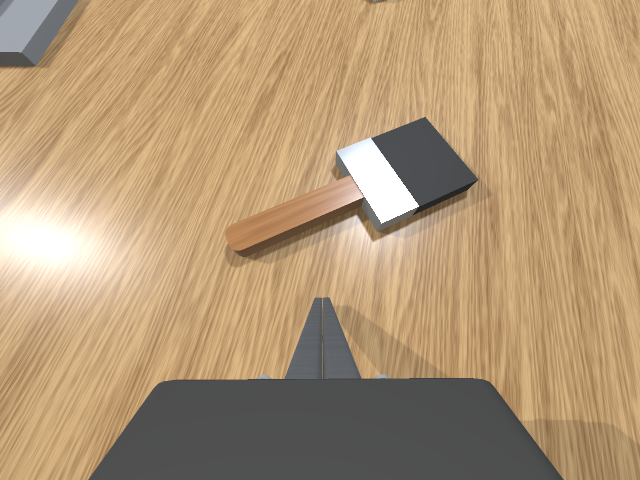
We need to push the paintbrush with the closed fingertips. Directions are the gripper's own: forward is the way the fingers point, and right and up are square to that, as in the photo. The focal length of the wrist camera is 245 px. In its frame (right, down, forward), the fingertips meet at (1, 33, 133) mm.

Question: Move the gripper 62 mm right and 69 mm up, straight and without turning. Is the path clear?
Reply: Yes
